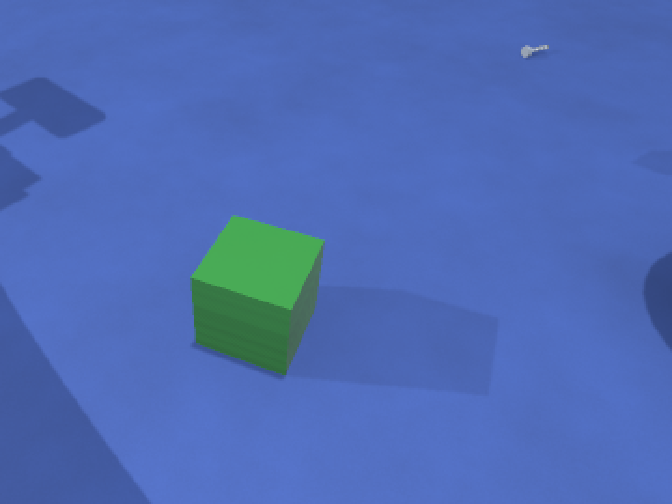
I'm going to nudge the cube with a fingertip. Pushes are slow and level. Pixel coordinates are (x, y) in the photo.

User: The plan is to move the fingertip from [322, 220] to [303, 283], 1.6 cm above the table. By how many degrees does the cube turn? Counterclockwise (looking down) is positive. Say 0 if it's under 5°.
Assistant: -25
